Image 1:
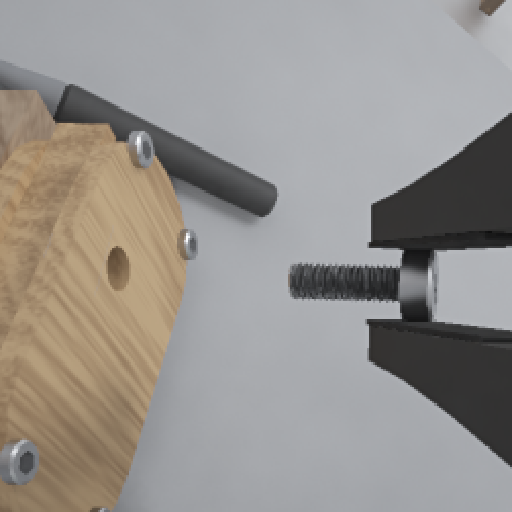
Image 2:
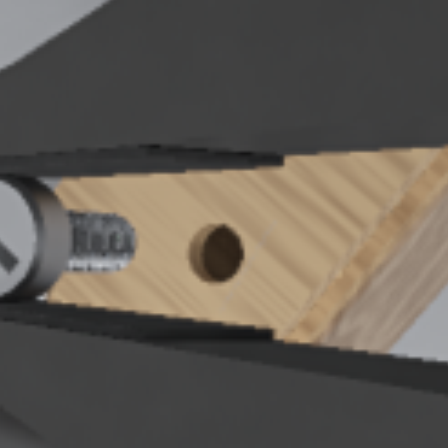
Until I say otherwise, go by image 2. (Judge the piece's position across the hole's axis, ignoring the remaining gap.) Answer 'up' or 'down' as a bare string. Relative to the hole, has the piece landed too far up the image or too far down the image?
up

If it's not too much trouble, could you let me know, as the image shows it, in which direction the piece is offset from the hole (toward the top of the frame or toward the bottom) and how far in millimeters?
Toward the top of the frame, 1 mm

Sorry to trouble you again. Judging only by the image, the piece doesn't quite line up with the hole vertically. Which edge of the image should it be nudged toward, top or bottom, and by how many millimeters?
Bottom, 1 mm

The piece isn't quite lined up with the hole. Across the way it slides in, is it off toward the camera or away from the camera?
toward

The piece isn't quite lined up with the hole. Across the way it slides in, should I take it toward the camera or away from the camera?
away
